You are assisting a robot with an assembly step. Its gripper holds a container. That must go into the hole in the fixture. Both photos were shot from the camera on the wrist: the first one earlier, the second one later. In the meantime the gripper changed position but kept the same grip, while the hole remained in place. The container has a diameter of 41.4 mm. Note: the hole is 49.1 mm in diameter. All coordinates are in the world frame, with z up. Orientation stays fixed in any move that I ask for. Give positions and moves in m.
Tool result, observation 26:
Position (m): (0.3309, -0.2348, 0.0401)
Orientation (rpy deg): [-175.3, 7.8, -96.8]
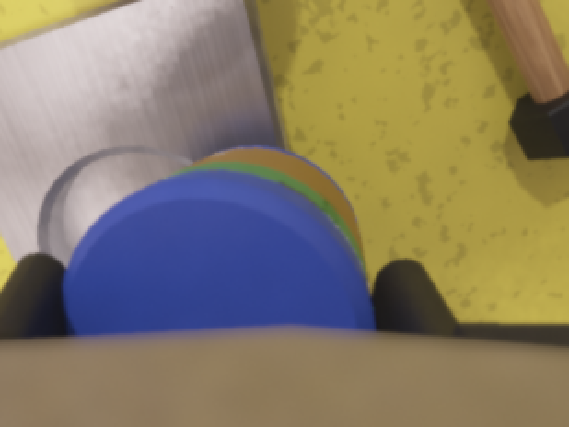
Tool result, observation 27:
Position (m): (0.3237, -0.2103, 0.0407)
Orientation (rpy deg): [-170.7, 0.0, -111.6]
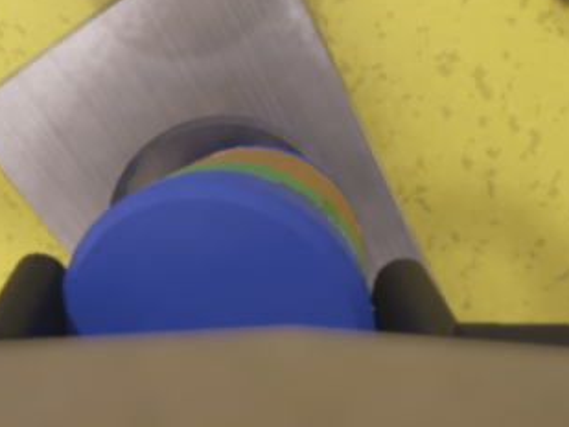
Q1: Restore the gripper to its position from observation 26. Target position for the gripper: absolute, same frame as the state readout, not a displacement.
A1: (0.3309, -0.2348, 0.0401)
